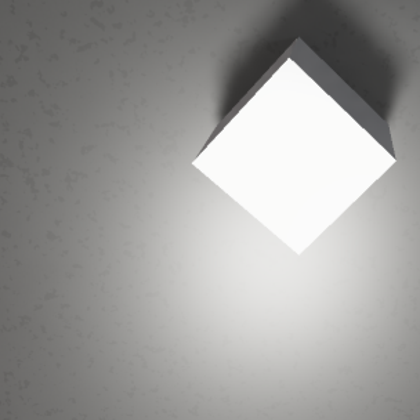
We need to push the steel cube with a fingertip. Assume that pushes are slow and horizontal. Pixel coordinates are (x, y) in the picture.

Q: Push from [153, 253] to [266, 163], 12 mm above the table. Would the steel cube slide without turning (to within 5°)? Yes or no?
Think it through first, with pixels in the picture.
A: In the picture, it goes mostly right.
The center of mass is at [298, 142]. Projected to the push's height, it's at [300, 135].
The push's line passes through the center of mass.
Pushing right, through the center of mass, slides it with almost no turn.
Answer: Yes
